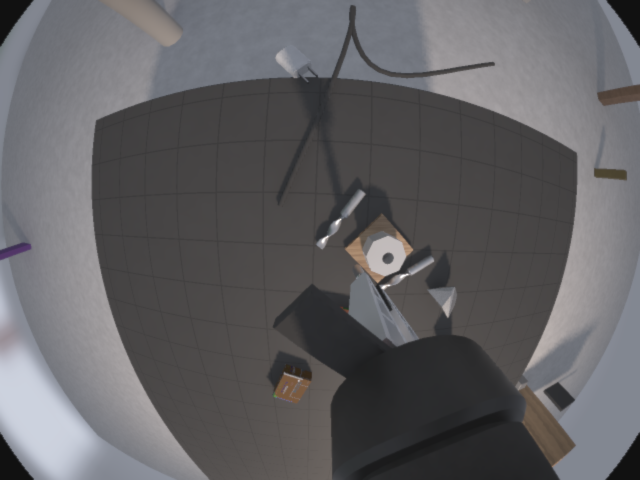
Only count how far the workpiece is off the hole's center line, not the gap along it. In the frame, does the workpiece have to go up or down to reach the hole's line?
It has to go up in the frame.

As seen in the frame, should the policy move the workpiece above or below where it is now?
Above

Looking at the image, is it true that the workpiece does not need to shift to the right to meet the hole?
No

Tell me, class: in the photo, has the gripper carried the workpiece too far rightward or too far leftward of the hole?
It has carried it too far leftward.

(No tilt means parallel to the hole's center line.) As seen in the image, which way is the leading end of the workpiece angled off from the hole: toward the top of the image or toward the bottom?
bottom

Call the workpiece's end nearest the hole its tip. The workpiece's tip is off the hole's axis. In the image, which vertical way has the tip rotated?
Down

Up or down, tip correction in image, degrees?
Up 6°
